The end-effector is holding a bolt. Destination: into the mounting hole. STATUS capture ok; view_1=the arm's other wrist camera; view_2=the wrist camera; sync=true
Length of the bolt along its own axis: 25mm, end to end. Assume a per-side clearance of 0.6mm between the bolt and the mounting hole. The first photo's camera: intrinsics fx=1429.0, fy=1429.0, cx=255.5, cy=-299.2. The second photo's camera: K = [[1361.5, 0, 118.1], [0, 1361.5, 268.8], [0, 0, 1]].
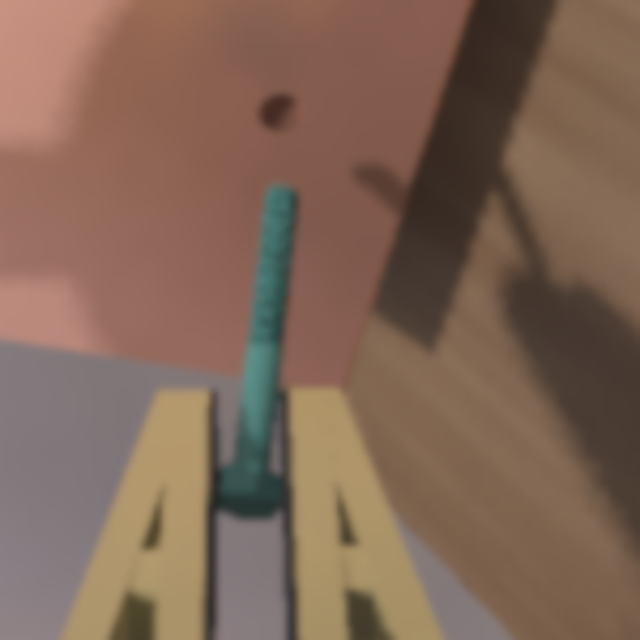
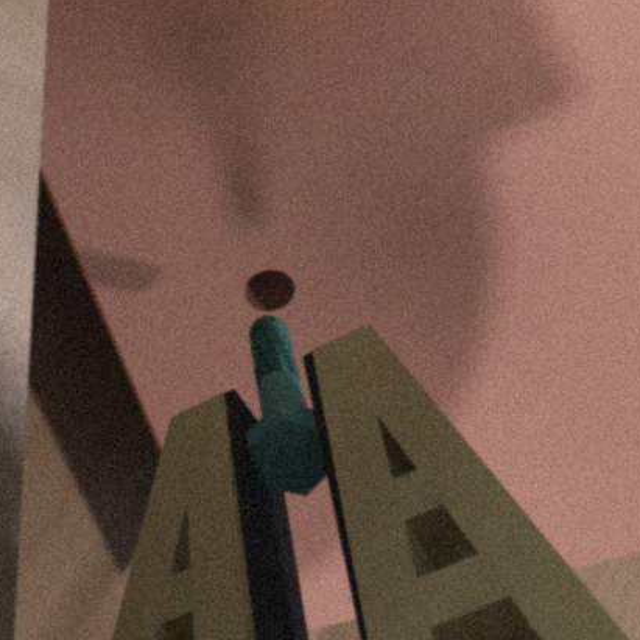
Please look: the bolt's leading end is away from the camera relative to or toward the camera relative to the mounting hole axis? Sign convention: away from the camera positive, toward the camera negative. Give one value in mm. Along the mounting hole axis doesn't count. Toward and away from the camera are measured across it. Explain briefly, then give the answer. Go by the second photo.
The second photo: leading end at (268, 333), mounting hole at (269, 290)
The first photo: leading end at (283, 193), mounting hole at (280, 113)
Let g be the gap along the axis, d the offset away from the second photo's camera, and s the offset to the right in the second photo
s ≈ -0.7 mm
In the second photo it looks 3.1 mm out along the axis: 0.59 g + 0.81 d = 3.1
In the first photo it looks 6.6 mm out along the axis: 0.61 g - 0.74 d - 0.3 s = 6.6
Solving: g = 8.0 mm, d = -2.0 mm
Final answer: -2.0

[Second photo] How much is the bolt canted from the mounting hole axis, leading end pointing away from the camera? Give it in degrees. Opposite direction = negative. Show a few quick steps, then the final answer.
If it were straight, the bolt would be seen about 38° from end-on
It's seen about 17° from end-on
Its rear end leans 38 - 17 = 21° toward the camera, so its leading end points away from the camera
Final answer: 21
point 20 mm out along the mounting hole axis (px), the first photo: (288, 275)
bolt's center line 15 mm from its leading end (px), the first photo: (263, 368)
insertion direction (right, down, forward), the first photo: [-0.01, -0.36, 0.93]
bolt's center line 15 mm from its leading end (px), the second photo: (281, 398)
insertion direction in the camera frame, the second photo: [-0.02, -0.57, 0.82]
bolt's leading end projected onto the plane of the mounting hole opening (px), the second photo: (257, 272)
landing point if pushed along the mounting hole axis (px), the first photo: (280, 132)

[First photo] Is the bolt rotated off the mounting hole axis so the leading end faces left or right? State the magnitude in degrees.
8 deg right
